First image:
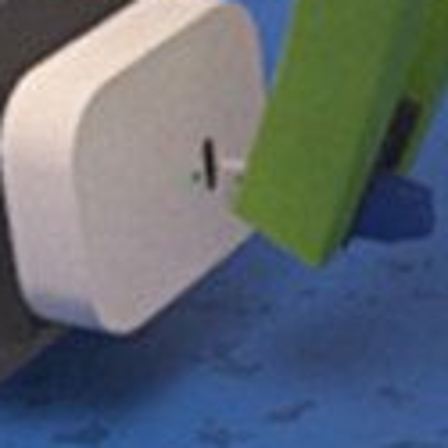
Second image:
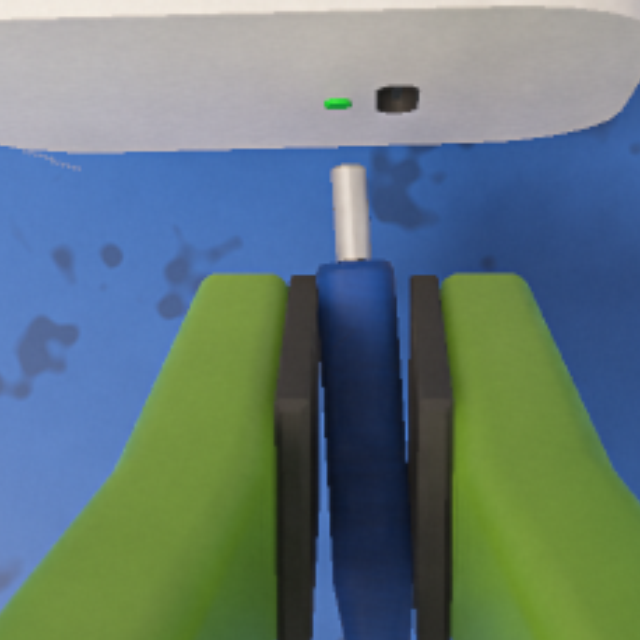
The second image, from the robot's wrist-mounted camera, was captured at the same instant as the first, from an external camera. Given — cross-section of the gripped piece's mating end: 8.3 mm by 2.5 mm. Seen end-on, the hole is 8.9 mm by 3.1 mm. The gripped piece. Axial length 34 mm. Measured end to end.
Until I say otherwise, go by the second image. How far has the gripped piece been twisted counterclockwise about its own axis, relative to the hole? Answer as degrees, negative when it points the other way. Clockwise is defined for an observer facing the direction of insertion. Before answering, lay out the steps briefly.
Across its leading end, its midline runs from (331, 175) to (365, 173)
Matched to the hole, that would run from (331, 175) to (365, 173)
So it's rolled about 0°
Answer: 0
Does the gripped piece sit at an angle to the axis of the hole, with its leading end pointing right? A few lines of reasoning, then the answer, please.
Leading end at (348, 174)
30 mm back along its center line: (375, 607)
If it were straight, that would be at (359, 608)
The difference has a component of 16.0 px right
At about 14.62 px/mm, that's 16.0 / 14.62 = 1.1 mm
Its tail end leans asin(1.1 / 30) = 2° that way, so its leading end points left
Answer: No
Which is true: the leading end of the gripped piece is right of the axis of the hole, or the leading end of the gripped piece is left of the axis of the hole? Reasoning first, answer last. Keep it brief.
Leading end at (348, 174), hole at (397, 99)
Gap along the axis ≈ 5.3 mm
Pushed straight in, it lands at (347, 103)
Its miss has a component of 50.4 px left
Scale that way ≈ 13.63 px/mm
Offset = 50.4 / 13.63 = 3.7 mm
Answer: Left
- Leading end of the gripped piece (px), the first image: (226, 183)
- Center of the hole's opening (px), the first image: (209, 164)
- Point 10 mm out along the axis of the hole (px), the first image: (264, 173)
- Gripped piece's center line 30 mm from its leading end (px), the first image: (402, 209)
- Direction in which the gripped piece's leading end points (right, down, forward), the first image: [-0.85, -0.13, 0.51]
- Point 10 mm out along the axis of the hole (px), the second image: (401, 236)
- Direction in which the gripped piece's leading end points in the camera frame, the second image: [-0.06, -0.96, 0.26]
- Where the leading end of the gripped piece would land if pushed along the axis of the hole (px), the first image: (197, 178)
